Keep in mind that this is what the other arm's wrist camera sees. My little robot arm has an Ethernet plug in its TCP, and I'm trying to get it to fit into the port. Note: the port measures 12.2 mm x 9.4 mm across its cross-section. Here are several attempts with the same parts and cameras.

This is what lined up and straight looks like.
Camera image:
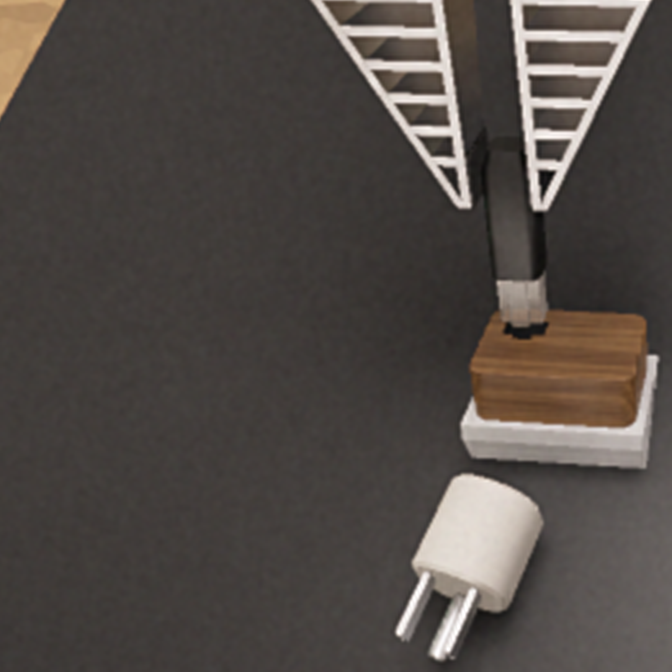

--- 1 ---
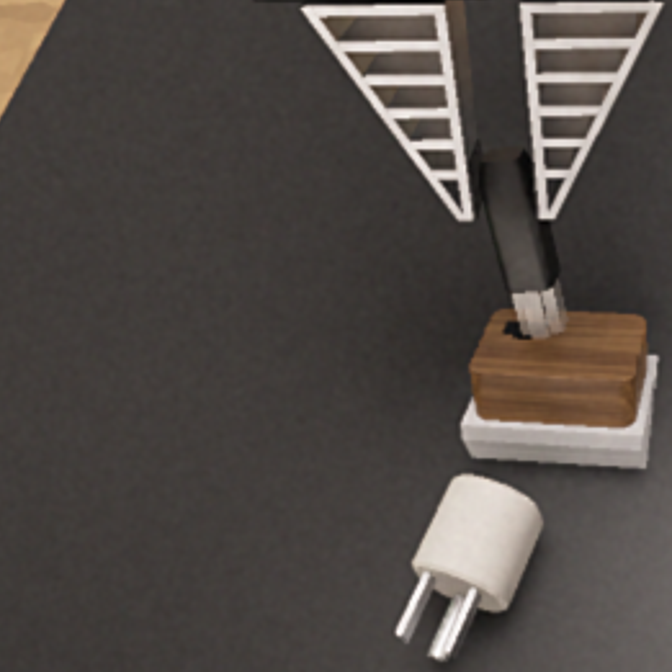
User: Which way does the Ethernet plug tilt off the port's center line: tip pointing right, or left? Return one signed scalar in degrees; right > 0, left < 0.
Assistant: 8
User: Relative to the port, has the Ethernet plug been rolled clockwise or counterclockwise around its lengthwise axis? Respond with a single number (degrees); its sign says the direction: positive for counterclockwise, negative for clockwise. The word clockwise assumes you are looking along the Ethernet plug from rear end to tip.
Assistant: -1
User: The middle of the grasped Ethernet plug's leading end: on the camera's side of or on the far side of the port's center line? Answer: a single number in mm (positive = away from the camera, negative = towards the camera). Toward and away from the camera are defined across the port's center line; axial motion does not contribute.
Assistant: -6
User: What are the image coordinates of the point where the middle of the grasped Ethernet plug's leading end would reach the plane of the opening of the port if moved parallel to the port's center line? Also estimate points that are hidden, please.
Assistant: (546, 337)

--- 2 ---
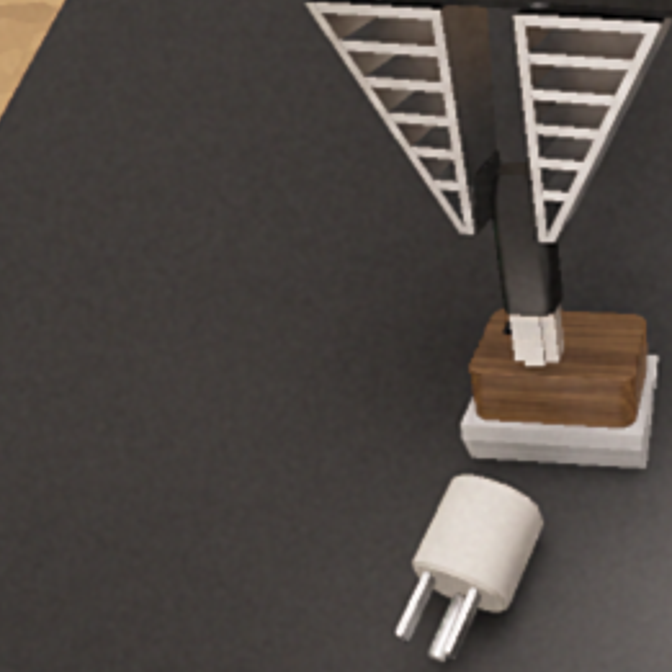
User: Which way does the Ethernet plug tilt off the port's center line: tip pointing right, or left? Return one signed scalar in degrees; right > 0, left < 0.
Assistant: 1
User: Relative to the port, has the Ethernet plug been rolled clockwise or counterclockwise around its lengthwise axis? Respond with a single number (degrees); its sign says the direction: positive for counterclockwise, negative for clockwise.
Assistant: -1
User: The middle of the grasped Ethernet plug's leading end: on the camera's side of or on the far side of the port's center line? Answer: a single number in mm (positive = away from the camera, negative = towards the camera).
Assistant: -21
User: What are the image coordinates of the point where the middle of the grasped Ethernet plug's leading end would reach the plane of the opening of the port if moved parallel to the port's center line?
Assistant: (541, 369)

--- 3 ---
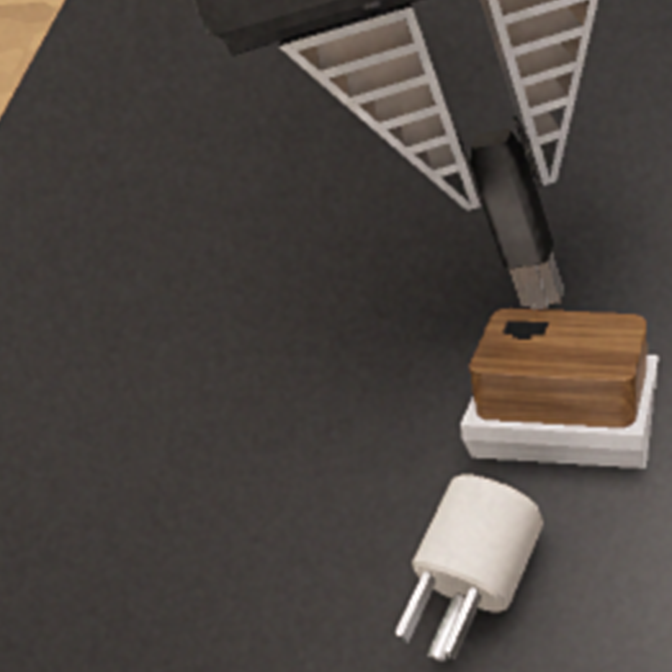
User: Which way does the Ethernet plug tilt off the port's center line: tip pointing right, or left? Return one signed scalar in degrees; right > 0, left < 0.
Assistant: 11
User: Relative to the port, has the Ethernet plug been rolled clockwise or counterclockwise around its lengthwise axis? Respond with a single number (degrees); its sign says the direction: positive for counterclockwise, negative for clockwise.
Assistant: 2
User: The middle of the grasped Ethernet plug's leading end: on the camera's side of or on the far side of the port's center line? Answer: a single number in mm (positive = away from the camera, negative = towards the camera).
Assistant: 13
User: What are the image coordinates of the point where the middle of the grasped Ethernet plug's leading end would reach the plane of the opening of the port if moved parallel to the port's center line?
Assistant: (543, 302)

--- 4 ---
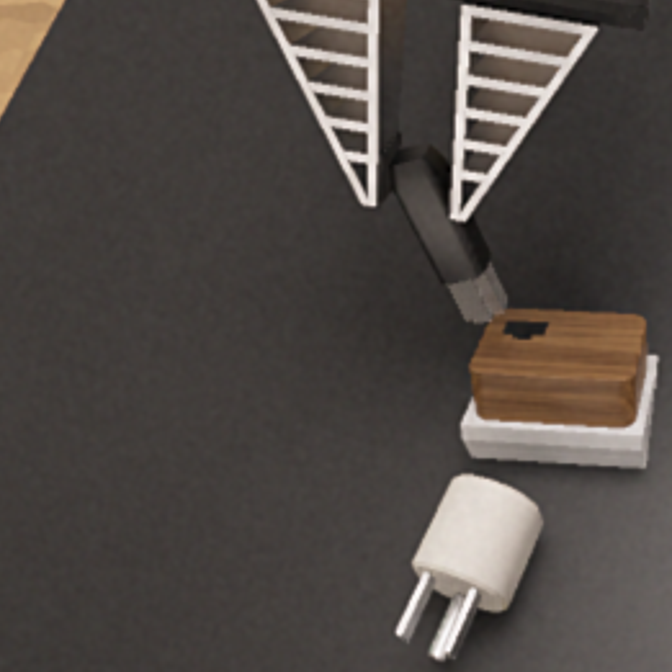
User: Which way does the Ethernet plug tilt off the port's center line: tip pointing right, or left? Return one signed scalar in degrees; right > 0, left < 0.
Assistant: 17
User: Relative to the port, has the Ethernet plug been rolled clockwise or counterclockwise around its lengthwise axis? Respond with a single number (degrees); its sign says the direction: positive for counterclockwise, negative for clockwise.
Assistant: 3
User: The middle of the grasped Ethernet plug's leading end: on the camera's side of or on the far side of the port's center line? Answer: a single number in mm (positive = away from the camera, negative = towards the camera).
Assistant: 5
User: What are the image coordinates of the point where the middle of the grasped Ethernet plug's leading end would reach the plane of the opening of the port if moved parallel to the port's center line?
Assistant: (488, 321)

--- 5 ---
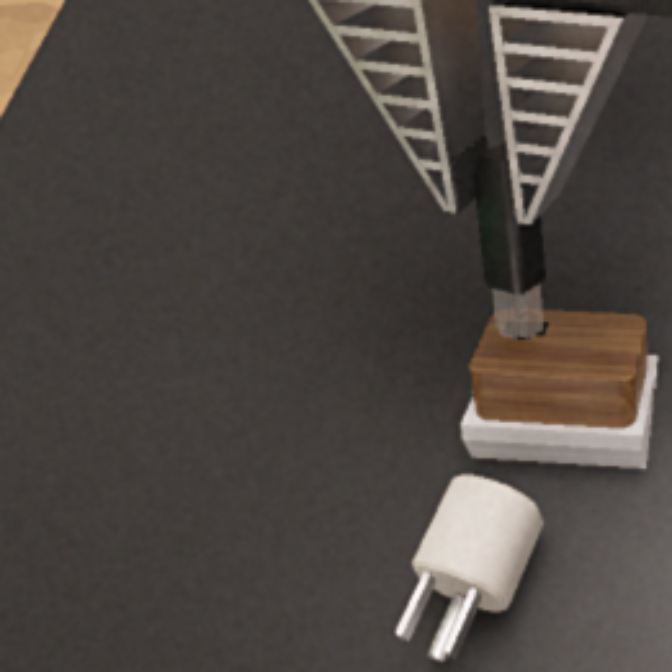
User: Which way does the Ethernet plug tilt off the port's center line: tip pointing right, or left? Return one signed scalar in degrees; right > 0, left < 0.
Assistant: 0
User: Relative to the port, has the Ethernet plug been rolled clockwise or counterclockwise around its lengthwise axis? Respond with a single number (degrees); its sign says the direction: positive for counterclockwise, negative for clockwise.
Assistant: -26
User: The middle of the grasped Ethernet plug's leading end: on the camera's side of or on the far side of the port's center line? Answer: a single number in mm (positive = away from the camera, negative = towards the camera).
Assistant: -4
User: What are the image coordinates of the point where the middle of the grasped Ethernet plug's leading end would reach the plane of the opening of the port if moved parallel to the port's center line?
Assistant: (520, 336)
